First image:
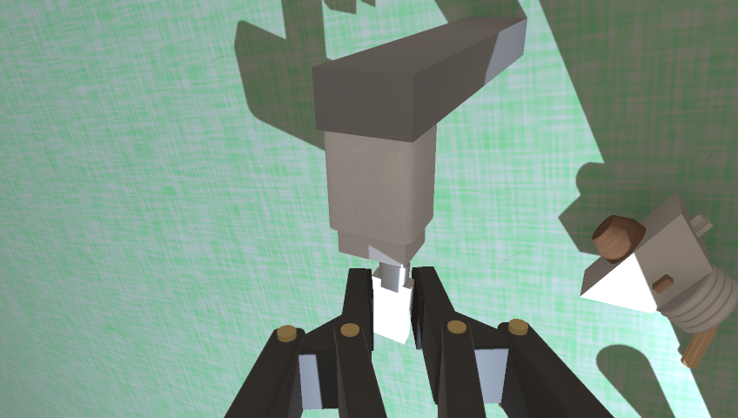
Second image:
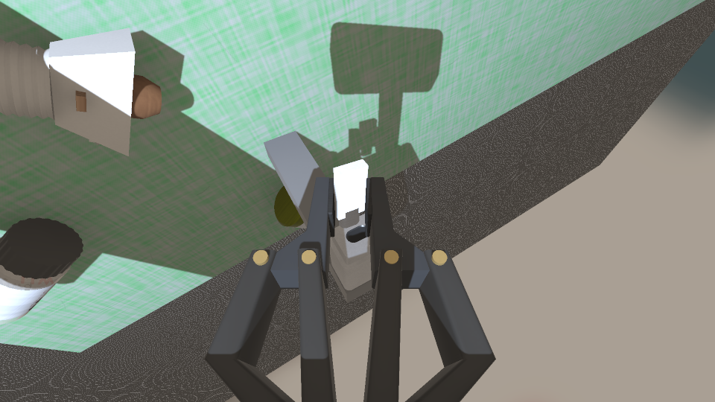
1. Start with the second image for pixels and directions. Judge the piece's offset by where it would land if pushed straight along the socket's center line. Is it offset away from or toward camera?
Away

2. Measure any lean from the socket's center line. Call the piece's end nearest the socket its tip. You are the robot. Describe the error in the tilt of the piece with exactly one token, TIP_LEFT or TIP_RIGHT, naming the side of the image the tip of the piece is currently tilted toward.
TIP_LEFT

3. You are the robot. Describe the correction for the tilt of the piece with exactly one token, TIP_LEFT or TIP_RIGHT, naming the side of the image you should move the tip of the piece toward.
TIP_RIGHT

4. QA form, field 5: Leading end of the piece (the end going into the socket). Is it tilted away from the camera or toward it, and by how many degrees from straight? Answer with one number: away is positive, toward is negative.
-9°

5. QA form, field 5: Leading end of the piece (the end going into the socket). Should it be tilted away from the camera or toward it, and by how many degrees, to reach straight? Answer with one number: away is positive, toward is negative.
9°

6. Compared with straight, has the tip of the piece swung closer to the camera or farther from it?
closer

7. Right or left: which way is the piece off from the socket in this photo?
It's off to the left.

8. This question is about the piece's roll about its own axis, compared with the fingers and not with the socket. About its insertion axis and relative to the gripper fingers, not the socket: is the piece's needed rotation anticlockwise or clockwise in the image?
clockwise

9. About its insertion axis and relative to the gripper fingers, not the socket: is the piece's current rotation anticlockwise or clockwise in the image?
anticlockwise

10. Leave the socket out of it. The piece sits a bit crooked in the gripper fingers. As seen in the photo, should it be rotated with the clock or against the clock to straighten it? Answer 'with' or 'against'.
with
